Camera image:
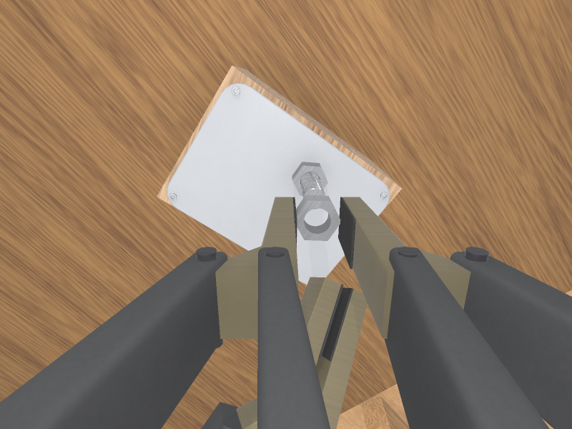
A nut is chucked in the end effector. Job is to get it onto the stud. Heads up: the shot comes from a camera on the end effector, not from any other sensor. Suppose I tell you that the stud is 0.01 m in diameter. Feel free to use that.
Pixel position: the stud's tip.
(314, 198)

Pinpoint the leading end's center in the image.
(315, 214)

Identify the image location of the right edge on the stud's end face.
(325, 196)

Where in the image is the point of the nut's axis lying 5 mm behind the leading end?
(316, 218)

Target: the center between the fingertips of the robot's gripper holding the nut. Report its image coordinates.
(316, 218)

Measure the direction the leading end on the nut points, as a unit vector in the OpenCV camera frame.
[0.00, -0.31, 0.95]

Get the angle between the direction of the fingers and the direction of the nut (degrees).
0

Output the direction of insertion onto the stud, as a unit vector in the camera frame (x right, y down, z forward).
[0.00, -0.37, 0.93]

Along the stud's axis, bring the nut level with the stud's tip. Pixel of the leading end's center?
(313, 204)

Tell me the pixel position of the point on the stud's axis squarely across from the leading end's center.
(317, 208)

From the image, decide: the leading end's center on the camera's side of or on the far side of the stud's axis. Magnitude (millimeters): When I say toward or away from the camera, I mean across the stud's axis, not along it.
2 mm to the far side

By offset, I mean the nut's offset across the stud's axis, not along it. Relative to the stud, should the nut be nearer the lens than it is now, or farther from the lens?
Nearer

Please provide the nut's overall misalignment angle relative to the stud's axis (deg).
4
